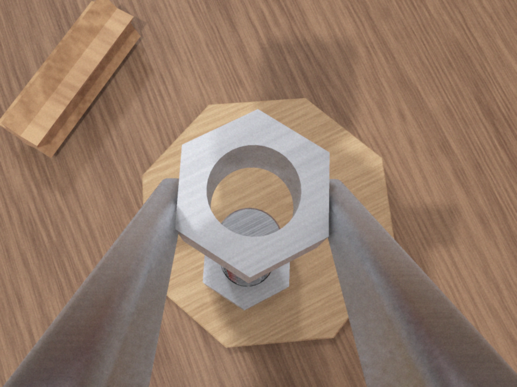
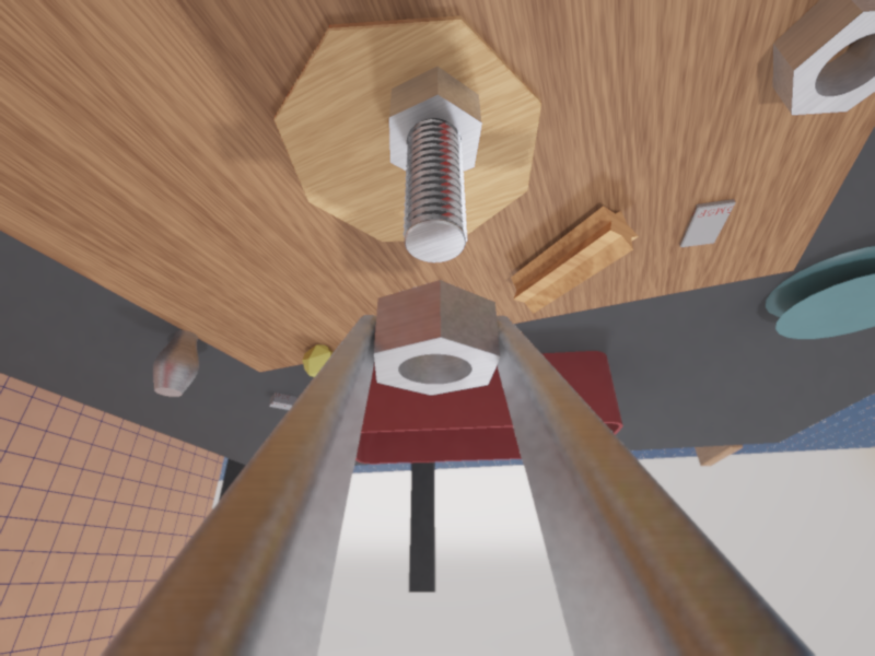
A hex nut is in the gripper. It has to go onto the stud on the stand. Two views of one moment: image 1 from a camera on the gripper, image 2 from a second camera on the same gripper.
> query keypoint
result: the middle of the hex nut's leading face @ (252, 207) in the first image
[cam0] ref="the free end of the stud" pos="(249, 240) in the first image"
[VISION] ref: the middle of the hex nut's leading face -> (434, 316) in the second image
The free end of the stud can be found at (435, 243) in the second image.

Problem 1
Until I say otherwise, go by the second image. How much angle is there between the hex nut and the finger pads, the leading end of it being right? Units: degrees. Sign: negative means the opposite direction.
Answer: 0
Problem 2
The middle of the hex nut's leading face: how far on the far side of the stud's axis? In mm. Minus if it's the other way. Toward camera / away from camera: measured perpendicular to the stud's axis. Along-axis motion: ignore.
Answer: 4.4
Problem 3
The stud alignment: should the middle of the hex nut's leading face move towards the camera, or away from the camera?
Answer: Towards
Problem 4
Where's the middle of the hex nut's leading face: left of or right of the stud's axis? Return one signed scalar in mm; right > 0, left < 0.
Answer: -0.3
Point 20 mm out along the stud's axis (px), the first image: (251, 227)
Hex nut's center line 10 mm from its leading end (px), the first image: (253, 197)
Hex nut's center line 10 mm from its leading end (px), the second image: (435, 347)
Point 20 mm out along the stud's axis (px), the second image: (435, 297)
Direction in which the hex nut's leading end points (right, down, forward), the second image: [-0.01, -0.87, 0.50]
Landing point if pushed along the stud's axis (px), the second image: (434, 253)
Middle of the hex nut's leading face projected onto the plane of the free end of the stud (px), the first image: (250, 224)
